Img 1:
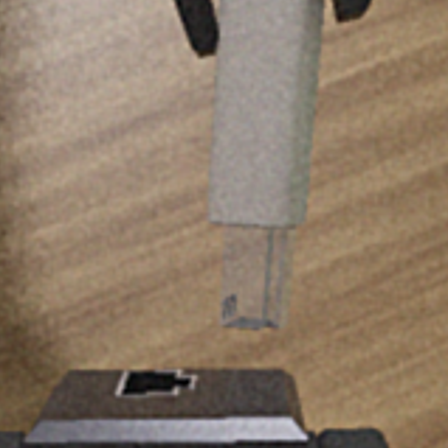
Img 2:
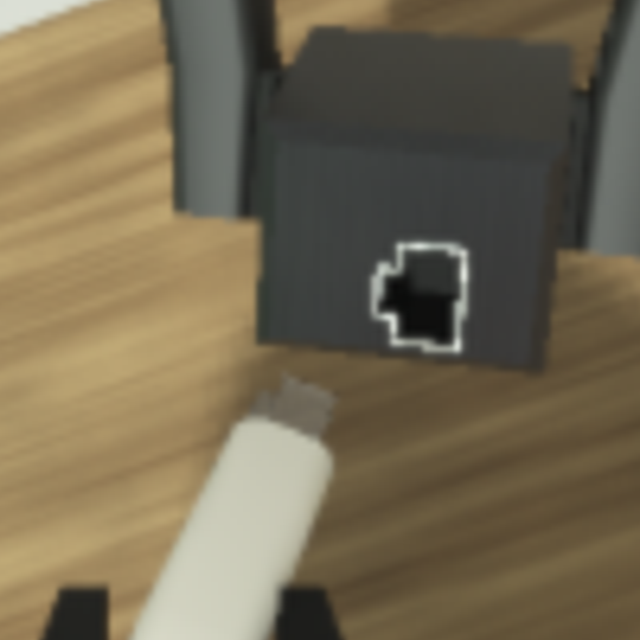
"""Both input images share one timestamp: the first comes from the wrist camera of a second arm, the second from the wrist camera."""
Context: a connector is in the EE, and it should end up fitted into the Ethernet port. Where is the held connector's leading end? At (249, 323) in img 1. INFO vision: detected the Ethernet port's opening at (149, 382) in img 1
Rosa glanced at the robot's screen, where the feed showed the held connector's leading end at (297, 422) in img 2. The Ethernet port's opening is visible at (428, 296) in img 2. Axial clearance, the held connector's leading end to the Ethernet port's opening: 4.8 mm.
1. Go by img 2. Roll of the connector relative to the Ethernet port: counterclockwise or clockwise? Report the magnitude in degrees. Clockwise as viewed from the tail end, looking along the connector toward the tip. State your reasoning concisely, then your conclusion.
Across its tip, its midline runs from (264, 408) to (331, 436)
Matched to the Ethernet port, that would run from (262, 416) to (333, 427)
So it's rolled about 16° clockwise
Answer: clockwise, 16 degrees

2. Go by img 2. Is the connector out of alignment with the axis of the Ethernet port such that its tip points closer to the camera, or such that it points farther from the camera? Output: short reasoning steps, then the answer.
Tip at (297, 422)
30 mm back along its center line: (234, 565)
If it were straight, that would be at (255, 556)
The difference has a component of 14.9 px farther from the camera
At about 7.81 px/mm, that's 14.9 / 7.81 = 1.9 mm
Its tail end leans asin(1.9 / 30) = 4° that way, so its tip points closer to the camera
Answer: closer

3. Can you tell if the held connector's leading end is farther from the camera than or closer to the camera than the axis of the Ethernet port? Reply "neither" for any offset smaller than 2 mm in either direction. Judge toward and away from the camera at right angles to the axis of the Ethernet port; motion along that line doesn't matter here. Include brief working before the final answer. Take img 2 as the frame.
Img 2: tip at (297, 422), Ethernet port at (428, 296)
Img 1: tip at (249, 323), Ethernet port at (149, 382)
Let g be the gap along the axis, d the offset away from img 2's camera, and s the offset to the right in img 2
s ≈ -11.4 mm
In img 2 it looks 18.1 mm out along the axis: 0.42 g + 0.91 d + 0.06 s = 18.1
In img 1 it looks 8.6 mm out along the axis: 0.97 g + 0.25 d + 0.06 s = 8.6
Solving: g = 4.8 mm, d = 18.4 mm
Answer: farther

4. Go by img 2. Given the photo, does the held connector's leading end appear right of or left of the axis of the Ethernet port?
left

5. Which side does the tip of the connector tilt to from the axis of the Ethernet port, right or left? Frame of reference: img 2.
right

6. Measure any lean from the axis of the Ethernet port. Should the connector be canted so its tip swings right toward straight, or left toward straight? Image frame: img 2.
Left
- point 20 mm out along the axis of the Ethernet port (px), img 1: (144, 240)
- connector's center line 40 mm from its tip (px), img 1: (270, 45)
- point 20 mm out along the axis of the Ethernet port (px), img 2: (413, 372)
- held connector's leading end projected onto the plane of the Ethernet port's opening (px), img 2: (303, 403)
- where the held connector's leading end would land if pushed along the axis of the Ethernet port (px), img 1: (249, 353)

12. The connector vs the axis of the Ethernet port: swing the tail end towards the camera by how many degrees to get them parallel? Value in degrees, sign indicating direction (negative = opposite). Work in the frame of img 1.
3

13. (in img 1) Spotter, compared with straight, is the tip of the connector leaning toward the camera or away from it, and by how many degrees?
Toward the camera, 3°
